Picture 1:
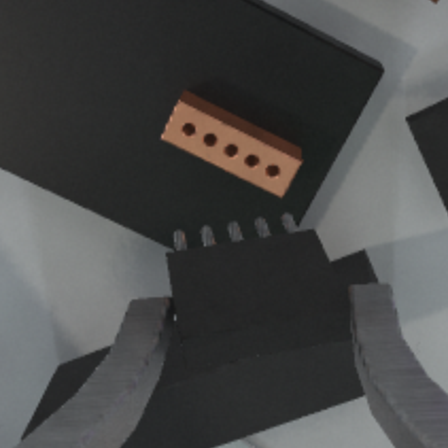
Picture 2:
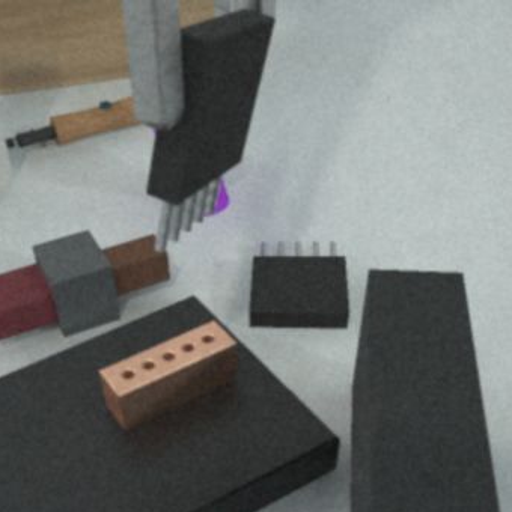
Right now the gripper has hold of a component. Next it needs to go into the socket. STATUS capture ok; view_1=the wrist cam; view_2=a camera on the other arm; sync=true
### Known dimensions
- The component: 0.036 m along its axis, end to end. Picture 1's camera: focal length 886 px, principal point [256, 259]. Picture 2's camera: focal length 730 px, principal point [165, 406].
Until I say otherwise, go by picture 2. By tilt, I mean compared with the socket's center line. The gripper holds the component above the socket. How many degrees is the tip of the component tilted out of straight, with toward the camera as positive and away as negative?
+5°
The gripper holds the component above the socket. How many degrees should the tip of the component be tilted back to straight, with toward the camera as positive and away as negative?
-5°
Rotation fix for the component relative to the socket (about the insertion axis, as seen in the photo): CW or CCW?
CW
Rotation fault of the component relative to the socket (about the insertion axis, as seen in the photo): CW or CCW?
CCW
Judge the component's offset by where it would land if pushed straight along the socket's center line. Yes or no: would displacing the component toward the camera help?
No
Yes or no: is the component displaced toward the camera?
Yes
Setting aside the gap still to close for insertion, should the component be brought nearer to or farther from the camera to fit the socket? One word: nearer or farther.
farther
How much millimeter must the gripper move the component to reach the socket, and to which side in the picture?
6 mm to the left
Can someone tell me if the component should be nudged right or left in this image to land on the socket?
It should be nudged left.
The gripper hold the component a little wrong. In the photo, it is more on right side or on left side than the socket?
Right side
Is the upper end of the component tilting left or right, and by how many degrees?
Right, 15 degrees
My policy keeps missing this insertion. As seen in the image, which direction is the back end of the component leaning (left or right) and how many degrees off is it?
Right, 15 degrees
